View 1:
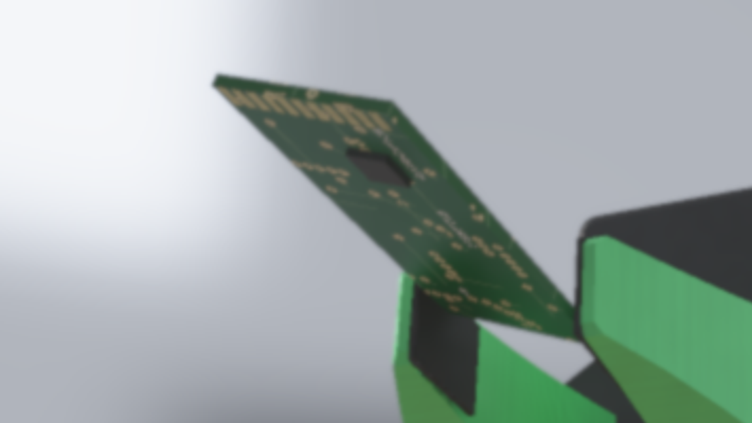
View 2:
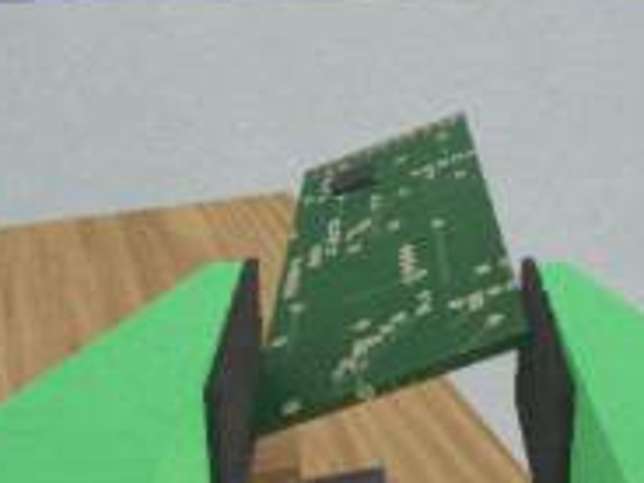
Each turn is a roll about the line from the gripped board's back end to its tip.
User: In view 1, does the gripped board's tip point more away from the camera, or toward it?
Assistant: Toward
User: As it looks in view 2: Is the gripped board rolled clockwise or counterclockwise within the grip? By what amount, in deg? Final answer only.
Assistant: Counterclockwise, 21 degrees
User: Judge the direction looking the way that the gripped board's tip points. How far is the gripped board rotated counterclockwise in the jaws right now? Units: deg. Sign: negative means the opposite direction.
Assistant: 21
